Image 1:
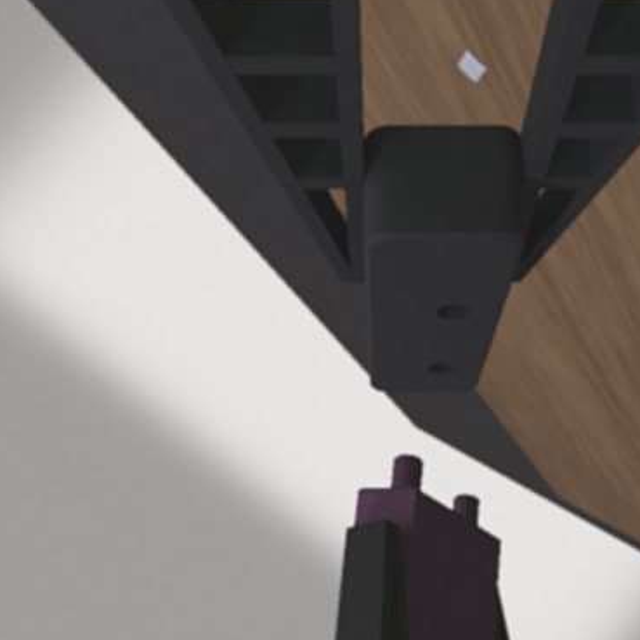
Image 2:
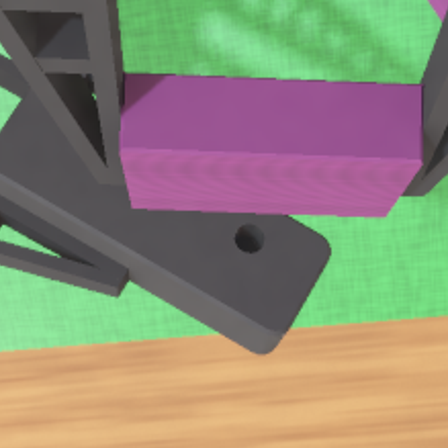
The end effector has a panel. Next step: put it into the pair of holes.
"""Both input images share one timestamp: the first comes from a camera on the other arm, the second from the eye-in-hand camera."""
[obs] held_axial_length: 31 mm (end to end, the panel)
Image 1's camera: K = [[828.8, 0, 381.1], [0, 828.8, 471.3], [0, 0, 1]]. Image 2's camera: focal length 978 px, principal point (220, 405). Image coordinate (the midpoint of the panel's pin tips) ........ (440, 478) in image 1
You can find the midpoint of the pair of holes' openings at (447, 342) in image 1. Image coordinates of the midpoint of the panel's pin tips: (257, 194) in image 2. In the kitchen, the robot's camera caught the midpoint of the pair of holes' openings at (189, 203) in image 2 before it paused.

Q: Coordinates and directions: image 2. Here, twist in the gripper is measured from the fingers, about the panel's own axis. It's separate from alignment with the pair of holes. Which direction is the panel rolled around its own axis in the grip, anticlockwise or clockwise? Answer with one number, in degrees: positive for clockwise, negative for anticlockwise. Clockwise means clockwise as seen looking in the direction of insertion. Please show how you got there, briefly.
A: Across its leading end, its midline runs from (161, 190) to (352, 197)
Square in the fingers, that would run from (161, 190) to (352, 197)
So it's rolled about 0°
=> 0

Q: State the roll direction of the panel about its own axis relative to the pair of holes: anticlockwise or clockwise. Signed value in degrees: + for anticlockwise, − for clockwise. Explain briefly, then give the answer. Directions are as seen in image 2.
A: Across its leading end, its midline runs from (161, 190) to (352, 197)
Matched to the pair of holes, that would run from (174, 147) to (339, 241)
So it's rolled about 28° anticlockwise
=> 28

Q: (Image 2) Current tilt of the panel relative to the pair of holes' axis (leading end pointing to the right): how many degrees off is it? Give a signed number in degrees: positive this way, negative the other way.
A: 3

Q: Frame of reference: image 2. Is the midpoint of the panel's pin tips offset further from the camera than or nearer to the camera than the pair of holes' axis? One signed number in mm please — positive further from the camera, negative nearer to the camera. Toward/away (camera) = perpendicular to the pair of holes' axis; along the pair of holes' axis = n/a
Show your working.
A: Image 2: leading end at (257, 194), pair of holes at (189, 203)
Image 1: leading end at (440, 478), pair of holes at (447, 342)
Let g be the gap along the axis, d the offset away from image 2's camera, and s the offset to the right in image 2
s ≈ 10.1 mm
In image 2 it looks 3.5 mm out along the axis: 0.36 g + 0.93 d - 0.08 s = 3.5
In image 1 it looks 22.9 mm out along the axis: 0.93 g - 0.06 d + 0.37 s = 22.9
Solving: g = 20.4 mm, d = -3.3 mm
=> -3.3

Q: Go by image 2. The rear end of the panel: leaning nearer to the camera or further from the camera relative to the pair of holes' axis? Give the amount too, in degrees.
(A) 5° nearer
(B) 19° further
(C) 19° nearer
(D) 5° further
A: A

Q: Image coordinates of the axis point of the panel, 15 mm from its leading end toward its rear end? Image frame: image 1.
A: (432, 564)

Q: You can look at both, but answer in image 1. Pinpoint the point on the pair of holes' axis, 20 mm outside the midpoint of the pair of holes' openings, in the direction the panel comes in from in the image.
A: (449, 460)

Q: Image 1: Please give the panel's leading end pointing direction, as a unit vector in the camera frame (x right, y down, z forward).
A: [0.11, -0.96, 0.26]

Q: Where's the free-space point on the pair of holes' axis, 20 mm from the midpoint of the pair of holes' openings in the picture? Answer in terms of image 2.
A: (198, 155)

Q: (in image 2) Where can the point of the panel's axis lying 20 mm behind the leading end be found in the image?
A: (266, 148)

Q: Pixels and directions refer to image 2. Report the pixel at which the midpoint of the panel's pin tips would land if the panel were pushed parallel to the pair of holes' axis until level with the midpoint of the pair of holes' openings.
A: (240, 238)

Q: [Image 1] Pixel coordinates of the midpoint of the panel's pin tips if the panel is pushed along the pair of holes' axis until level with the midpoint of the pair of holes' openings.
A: (438, 365)
